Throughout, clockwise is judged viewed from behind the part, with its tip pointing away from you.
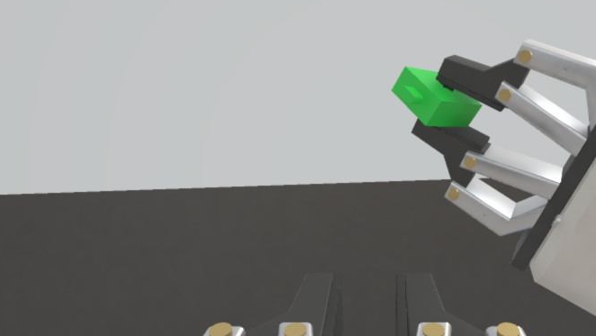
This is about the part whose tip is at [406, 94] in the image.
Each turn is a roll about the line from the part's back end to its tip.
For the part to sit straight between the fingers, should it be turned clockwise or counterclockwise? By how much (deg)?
clockwise, 8 degrees
